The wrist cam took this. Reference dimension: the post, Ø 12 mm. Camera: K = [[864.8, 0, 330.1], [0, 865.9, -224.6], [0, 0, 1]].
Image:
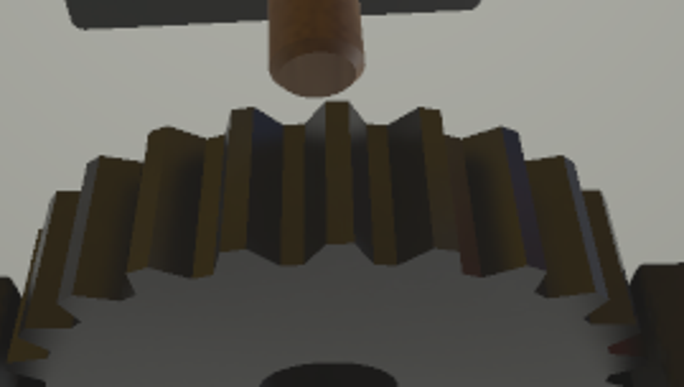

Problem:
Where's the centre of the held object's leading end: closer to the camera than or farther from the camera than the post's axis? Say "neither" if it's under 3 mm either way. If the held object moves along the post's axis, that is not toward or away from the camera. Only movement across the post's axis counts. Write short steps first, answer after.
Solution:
Leading end at (326, 259), post at (317, 75)
Gap along the axis ≈ 22.1 mm
Pushed straight on, it lands at (316, 68)
Its miss has a component of 7.3 px closer to the camera
Scale that way ≈ 4.83 px/mm
Offset = 7.3 / 4.83 = 1.5 mm
Final answer: neither
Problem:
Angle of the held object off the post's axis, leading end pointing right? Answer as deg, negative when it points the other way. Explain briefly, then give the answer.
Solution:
Leading end at (326, 259)
10 mm back along its center line: (328, 374)
If it were straight, that would be at (333, 373)
The difference has a component of 4.6 px left
At about 10.9 px/mm, that's 4.6 / 10.9 = 0.4 mm
Its back end leans asin(0.4 / 10) = 2° that way, so its leading end points right
Final answer: 2
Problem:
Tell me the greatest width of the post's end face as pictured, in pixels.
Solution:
77 px
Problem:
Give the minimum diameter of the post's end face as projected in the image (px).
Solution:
45 px
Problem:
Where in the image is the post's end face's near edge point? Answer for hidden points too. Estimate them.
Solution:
(316, 52)
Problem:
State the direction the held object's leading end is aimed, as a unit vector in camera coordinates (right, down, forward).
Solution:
[-0.02, -0.61, 0.79]
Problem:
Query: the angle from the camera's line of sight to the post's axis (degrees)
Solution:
56°
